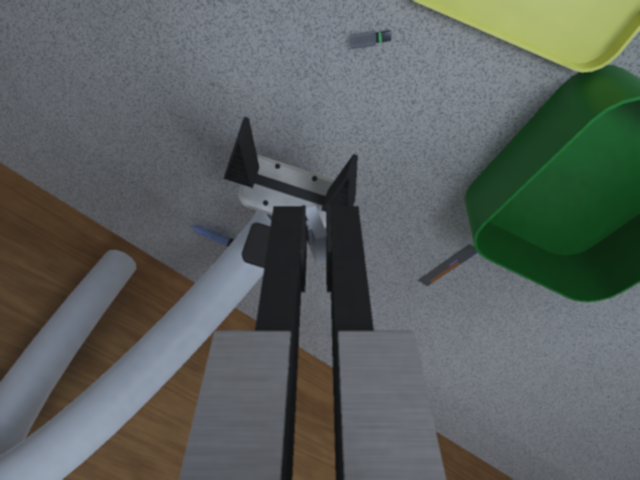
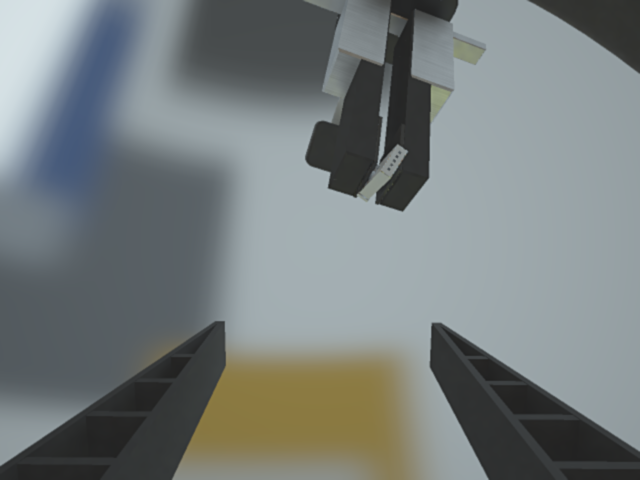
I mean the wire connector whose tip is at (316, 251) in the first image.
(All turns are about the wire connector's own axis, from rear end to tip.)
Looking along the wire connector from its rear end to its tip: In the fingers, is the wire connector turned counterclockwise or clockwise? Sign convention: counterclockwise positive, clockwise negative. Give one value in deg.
19

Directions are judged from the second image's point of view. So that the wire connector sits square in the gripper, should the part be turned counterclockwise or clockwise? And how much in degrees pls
19° counterclockwise

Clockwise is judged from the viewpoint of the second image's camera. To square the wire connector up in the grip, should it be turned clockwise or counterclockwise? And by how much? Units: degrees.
19° counterclockwise
